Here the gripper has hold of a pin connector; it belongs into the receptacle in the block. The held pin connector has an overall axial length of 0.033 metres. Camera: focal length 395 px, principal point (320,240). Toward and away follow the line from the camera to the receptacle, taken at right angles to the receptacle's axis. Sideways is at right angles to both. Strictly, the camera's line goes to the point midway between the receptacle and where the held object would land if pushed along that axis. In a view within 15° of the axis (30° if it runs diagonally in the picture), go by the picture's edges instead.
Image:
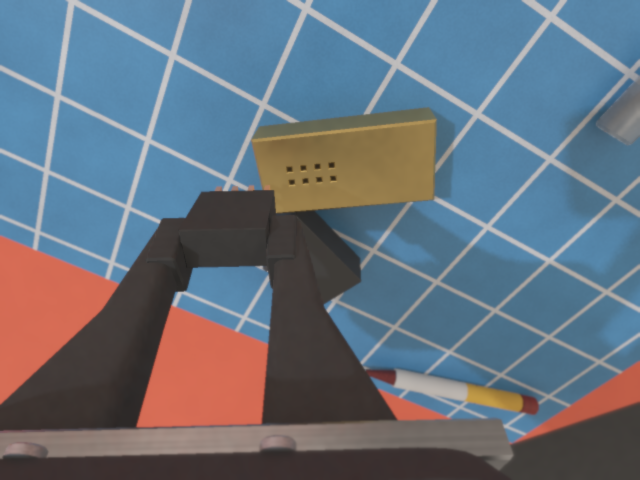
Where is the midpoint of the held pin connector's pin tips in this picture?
(244,195)

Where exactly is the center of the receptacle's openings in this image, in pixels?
(311,174)

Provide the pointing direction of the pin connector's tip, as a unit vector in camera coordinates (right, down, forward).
[-0.02, -0.50, 0.86]

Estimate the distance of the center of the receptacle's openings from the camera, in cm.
14.4 cm

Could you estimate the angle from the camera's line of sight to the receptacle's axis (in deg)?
24 degrees

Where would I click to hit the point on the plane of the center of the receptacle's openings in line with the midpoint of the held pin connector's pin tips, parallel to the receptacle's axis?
(256,171)

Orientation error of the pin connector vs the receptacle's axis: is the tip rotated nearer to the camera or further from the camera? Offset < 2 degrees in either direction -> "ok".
Further

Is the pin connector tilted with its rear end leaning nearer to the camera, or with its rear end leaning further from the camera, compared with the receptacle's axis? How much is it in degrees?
Nearer, 4 degrees

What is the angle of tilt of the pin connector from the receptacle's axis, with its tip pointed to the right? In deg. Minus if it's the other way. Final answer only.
-3

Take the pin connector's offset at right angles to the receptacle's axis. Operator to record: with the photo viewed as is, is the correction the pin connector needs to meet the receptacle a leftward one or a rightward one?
Rightward

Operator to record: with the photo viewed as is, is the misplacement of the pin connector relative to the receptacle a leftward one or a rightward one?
Leftward

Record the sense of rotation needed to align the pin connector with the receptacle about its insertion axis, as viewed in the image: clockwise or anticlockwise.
anticlockwise

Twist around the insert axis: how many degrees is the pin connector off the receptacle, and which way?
6°, clockwise
